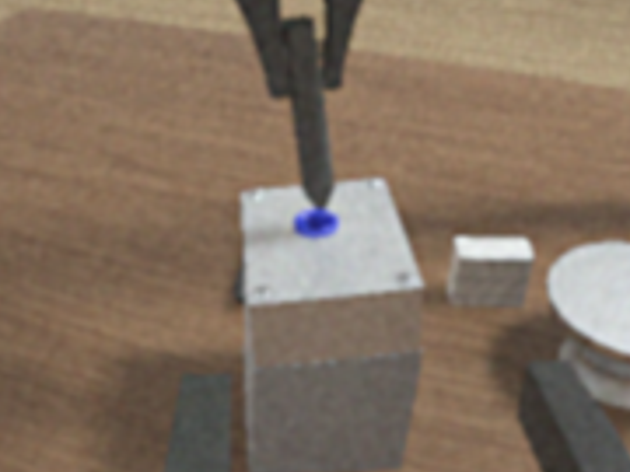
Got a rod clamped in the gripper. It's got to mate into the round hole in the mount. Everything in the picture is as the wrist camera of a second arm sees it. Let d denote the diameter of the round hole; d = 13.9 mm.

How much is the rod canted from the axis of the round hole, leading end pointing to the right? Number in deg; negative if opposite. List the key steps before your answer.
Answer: Leading end at (320, 205)
50 mm back along its center line: (306, 95)
If it were straight, that would be at (315, 93)
The difference has a component of 8.5 px to the left
At about 2.61 px/mm, that's 8.5 / 2.61 = 3.3 mm
Its tail end leans asin(3.3 / 50) = 4° that way, so its leading end points to the right
Answer: 4
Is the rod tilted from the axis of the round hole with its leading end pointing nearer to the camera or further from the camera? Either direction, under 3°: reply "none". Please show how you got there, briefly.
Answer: If it were straight, the rod would be seen about 59° from end-on
It's seen about 58° from end-on
Its tail end leans 59 - 58 = 1° nearer to the camera, so its leading end points further from the camera
Answer: none
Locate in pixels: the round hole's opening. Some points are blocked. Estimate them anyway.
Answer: (315, 219)
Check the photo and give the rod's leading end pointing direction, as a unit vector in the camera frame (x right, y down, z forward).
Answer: [0.15, 0.90, 0.40]
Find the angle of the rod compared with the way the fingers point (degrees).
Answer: 6°
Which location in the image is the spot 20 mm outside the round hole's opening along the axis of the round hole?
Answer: (313, 177)
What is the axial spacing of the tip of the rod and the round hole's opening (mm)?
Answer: 8.0 mm
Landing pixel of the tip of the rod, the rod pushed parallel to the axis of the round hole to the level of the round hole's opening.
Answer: (321, 222)
